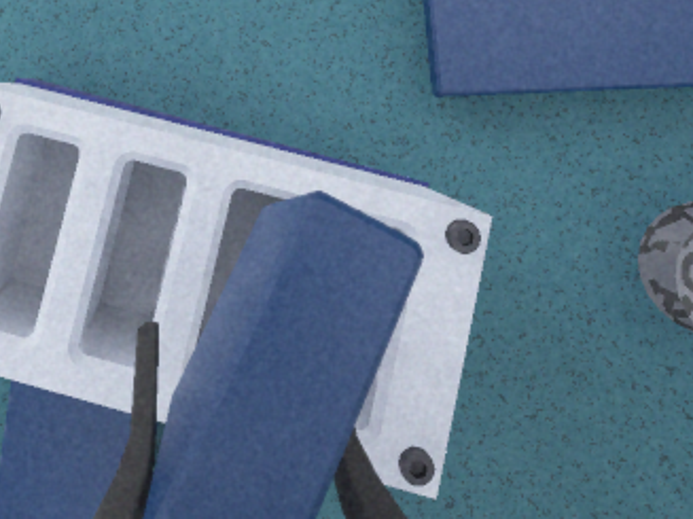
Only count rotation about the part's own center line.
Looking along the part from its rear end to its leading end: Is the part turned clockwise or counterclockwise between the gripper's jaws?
Clockwise
